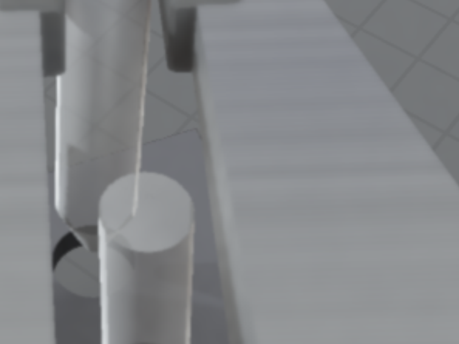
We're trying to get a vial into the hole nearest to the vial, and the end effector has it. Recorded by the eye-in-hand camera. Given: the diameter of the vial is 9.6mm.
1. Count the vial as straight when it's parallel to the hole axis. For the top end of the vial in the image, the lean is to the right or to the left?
right
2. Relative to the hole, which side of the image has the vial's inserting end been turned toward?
Left
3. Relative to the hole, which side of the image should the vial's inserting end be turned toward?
Right
